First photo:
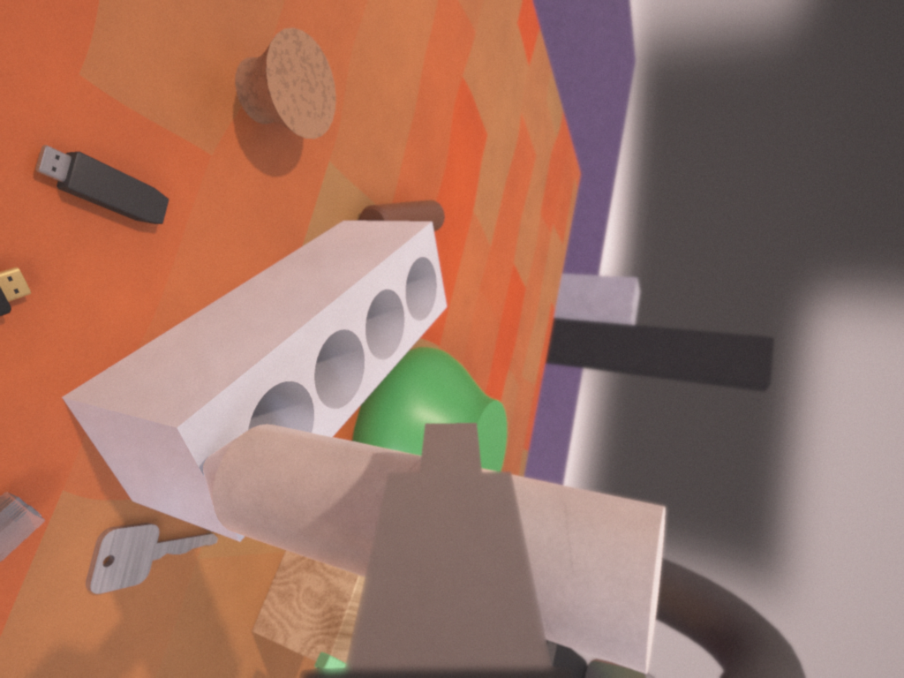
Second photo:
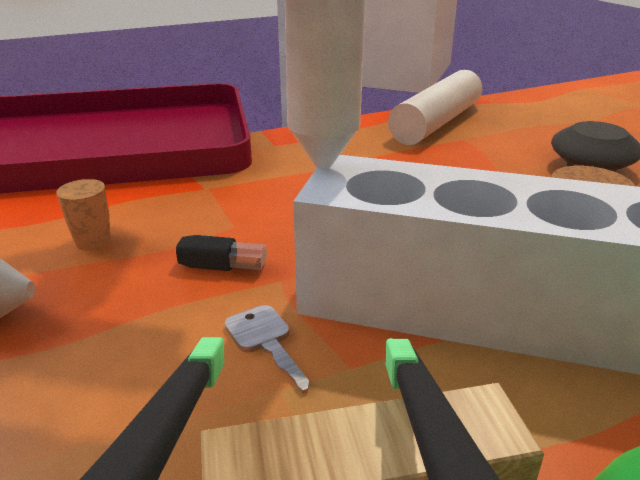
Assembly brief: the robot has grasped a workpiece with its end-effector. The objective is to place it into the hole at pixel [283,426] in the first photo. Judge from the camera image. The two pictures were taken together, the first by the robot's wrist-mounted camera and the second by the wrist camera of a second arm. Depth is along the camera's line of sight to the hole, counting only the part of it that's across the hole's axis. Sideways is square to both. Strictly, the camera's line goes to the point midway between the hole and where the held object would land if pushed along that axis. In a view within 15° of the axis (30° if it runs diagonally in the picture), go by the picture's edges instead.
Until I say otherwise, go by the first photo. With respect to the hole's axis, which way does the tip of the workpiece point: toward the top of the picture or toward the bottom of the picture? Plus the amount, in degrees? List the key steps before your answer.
Tip at x=213, y=465
50 mm back along its center line: x=355, y=504
If it were straight, that would be at x=355, y=508
The difference has a component of 3.9 px toward the top of the picture
At about 4.31 px/mm, that's 3.9 / 4.31 = 0.9 mm
Its tail end leans asin(0.9 / 50) = 1° that way, so its tip points toward the bottom of the picture
Answer: down, 1 degree

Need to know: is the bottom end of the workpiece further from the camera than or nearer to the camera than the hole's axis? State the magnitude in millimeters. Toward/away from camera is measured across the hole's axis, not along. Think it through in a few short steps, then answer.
The first photo: tip at x=213, y=465, hole at x=283, y=426
The second photo: tip at x=323, y=165, hole at x=385, y=186
Let g be the gap along the axis, d the offset away from the first photo's camera, and s the offset downward in the first photo
s ≈ 16.6 mm
In the first photo it looks -15.6 mm out along the axis: 0.75 g + 0.66 d - 0.04 s = -15.6
In the second photo it looks 7.6 mm out along the axis: 0.9 g - 0.38 d - 0.2 s = 7.6
Solving: g = 1.7 mm, d = -24.6 mm
Answer: nearer, 24.6 mm

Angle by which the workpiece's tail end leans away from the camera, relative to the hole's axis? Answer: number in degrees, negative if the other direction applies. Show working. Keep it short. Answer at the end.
Tip at x=213, y=465
50 mm back along its center line: x=355, y=504
If it were straight, that would be at x=355, y=508
The difference has a component of 1.5 px nearer to the camera
At about 2.16 px/mm, that's 1.5 / 2.16 = 0.7 mm
Its tail end leans asin(0.7 / 50) = 1° that way, so its tip points further from the camera
Answer: -1

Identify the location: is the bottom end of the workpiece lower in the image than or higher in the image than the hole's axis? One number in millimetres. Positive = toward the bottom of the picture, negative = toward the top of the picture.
16.6
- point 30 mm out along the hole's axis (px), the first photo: x=356, y=443
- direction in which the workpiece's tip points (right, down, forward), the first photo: [-0.90, -0.08, 0.43]
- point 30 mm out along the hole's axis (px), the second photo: x=390, y=112
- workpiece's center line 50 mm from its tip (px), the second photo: x=324, y=40
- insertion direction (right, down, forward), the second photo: [0.00, 0.86, 0.52]
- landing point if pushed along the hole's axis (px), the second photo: x=323, y=169
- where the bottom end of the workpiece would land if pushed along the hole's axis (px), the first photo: x=209, y=464
